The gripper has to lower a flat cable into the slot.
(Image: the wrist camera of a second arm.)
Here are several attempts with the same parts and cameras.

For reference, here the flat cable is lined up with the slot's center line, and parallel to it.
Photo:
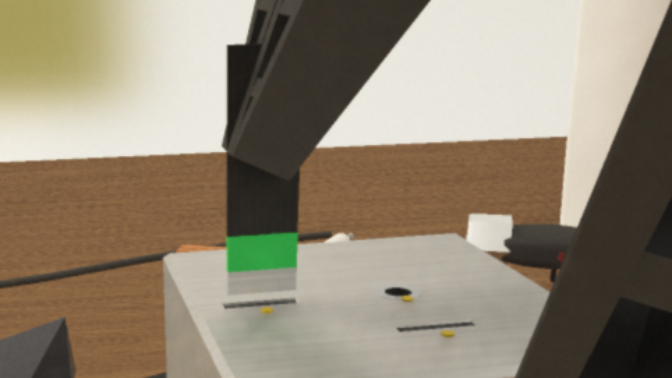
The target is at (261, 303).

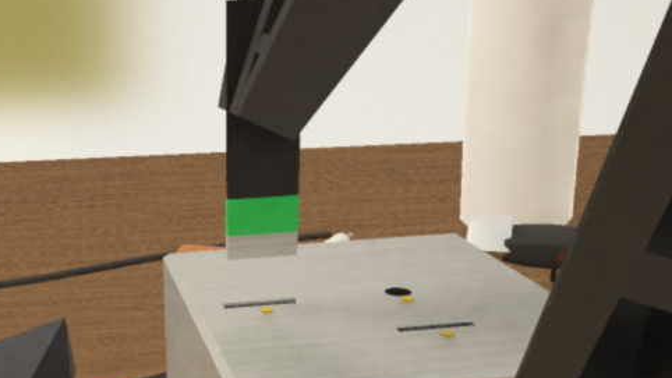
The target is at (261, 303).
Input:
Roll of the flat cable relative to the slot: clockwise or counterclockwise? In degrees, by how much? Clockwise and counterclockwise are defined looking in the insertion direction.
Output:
0.0°

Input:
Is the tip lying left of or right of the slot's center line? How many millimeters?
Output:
0.0 mm

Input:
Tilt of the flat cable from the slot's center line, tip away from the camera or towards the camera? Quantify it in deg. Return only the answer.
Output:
0.0°

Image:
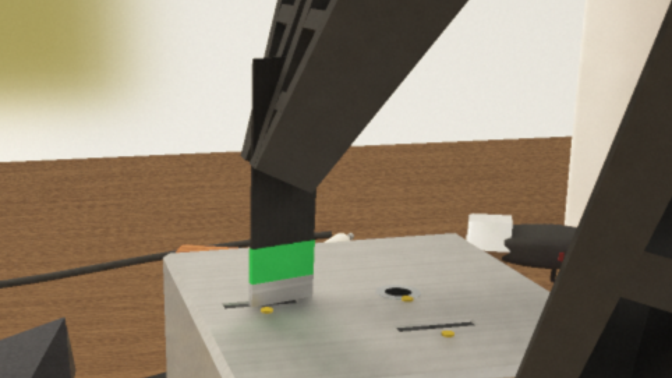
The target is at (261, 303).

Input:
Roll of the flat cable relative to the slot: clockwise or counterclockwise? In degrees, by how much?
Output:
14.5° counterclockwise

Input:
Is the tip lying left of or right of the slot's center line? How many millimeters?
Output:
3.4 mm right

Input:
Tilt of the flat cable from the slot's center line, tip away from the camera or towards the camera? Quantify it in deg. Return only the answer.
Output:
0.0°

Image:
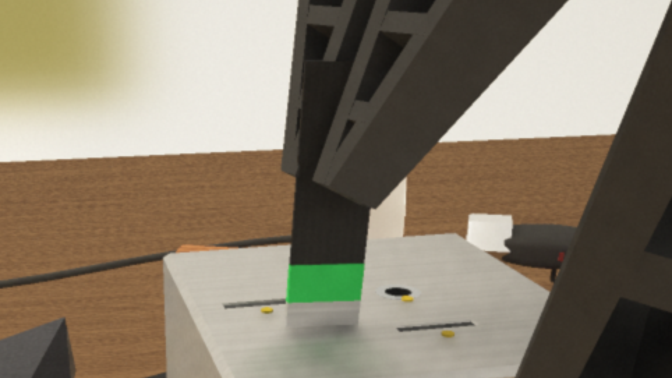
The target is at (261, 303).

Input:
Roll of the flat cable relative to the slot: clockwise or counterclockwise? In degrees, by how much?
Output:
0.5° clockwise

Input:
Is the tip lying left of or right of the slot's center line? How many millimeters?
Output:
9.9 mm right

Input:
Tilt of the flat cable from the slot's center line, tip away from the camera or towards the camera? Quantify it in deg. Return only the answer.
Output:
0.8° towards

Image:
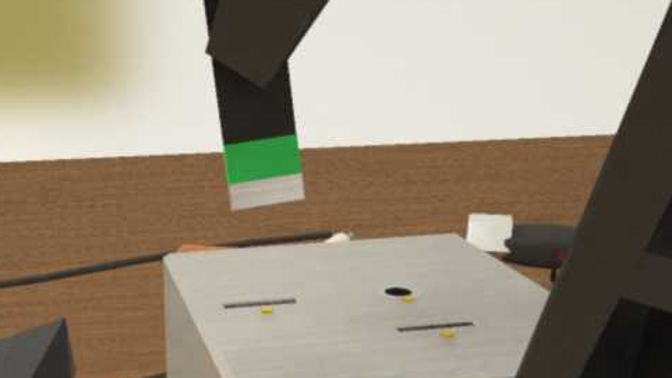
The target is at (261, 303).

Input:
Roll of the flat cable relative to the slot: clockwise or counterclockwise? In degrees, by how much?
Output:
1.3° counterclockwise

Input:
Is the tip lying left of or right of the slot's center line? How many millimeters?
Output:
0.8 mm right

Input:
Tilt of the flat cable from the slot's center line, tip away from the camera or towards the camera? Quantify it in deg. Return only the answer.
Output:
11.2° towards
